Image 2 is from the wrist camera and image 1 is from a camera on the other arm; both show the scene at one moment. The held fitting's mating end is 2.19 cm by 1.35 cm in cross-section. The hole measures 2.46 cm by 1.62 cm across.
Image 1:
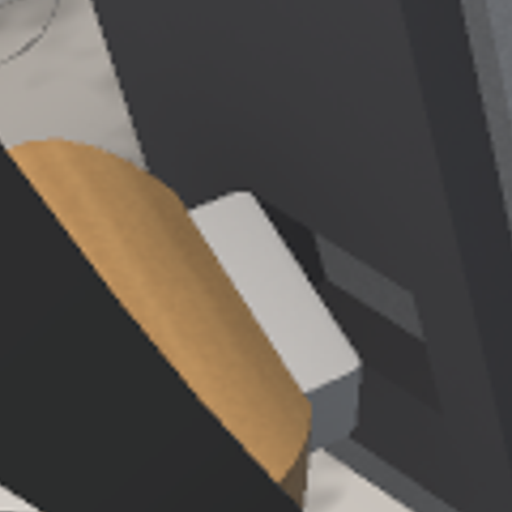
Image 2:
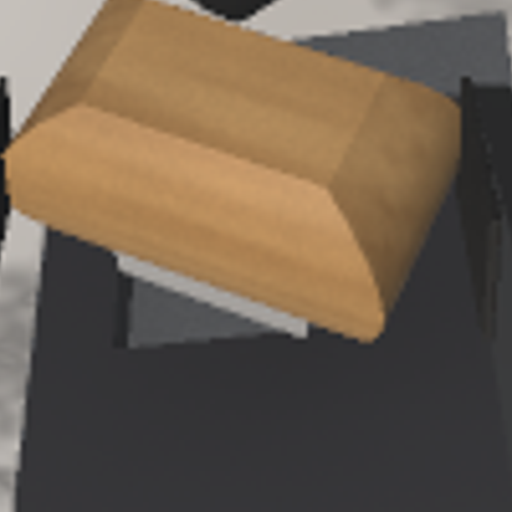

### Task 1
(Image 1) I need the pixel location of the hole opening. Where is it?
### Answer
(344, 302)

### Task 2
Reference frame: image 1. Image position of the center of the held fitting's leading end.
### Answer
(304, 310)

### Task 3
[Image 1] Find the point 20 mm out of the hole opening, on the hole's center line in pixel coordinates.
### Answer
(171, 418)

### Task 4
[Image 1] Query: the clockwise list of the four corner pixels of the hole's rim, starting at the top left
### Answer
(244, 187), (412, 294), (443, 416), (281, 309)

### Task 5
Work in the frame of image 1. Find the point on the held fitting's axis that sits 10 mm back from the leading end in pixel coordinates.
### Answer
(205, 353)

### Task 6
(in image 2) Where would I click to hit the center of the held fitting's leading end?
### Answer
(236, 259)

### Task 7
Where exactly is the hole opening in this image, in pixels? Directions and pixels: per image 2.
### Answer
(225, 277)

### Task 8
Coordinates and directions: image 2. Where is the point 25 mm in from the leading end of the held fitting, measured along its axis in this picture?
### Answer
(233, 111)

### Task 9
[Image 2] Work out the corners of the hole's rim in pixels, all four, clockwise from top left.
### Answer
(121, 233), (334, 207), (336, 325), (112, 349)

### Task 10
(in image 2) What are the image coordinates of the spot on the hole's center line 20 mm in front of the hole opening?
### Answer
(183, 159)

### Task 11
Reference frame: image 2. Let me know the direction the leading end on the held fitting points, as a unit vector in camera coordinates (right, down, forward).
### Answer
[0.02, 0.62, 0.78]

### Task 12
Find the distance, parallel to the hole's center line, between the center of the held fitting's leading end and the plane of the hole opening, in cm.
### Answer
0.32 cm

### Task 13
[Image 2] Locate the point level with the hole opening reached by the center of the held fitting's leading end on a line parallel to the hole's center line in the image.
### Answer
(242, 276)

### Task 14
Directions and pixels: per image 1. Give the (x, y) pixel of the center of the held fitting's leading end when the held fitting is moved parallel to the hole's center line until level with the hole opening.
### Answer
(330, 292)

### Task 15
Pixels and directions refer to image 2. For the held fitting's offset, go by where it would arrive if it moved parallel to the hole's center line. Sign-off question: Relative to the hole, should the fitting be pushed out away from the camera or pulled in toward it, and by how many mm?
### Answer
Out away from the camera, 0.7 mm

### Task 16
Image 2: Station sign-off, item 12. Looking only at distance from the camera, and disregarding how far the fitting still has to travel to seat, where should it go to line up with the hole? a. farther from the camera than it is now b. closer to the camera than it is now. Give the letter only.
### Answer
a

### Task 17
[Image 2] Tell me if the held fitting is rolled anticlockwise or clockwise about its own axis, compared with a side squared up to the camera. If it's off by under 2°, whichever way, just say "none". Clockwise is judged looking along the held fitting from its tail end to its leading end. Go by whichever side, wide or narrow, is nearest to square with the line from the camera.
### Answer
clockwise

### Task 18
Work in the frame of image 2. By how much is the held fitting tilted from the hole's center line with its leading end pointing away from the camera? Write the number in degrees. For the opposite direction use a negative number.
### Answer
6

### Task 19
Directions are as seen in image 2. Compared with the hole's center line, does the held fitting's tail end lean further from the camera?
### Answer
no

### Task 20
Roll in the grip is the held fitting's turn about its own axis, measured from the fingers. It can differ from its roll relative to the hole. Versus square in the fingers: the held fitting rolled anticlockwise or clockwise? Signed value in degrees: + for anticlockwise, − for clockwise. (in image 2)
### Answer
-24

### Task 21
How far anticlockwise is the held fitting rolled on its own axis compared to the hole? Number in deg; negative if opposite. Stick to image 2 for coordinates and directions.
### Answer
-23

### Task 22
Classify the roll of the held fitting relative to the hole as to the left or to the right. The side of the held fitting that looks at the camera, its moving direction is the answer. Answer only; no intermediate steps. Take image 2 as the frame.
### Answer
left
